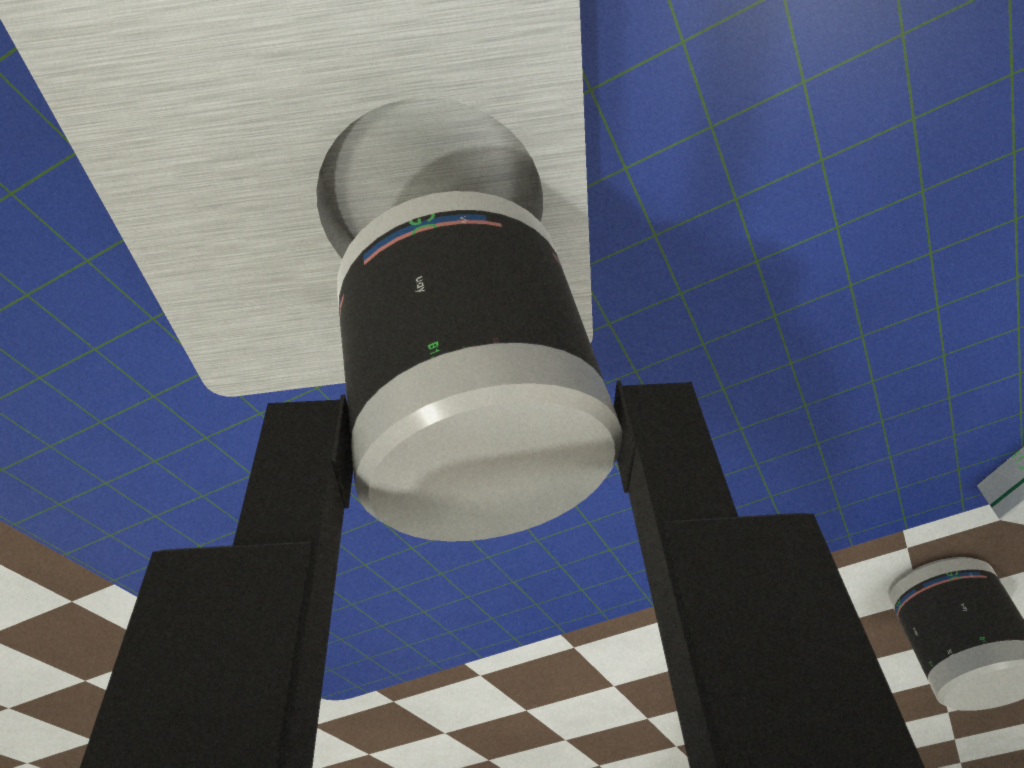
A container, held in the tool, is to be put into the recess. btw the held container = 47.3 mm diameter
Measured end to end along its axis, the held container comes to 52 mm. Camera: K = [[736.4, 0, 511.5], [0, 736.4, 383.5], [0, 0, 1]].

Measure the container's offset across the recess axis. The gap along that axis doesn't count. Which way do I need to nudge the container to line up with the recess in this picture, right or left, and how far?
Left, 3.9 mm

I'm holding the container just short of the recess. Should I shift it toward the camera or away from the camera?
I should shift it toward the camera.

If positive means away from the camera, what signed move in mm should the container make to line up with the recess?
-7.0 mm

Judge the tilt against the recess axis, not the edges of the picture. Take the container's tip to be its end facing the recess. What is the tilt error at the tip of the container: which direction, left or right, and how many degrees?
Left, 9°

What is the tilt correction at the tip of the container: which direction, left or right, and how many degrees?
Right, 9°

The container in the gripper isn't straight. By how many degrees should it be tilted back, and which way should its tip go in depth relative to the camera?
7°, tip away from the camera

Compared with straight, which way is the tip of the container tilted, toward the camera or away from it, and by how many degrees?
Toward the camera, 7°

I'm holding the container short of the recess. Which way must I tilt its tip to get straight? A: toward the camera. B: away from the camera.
B
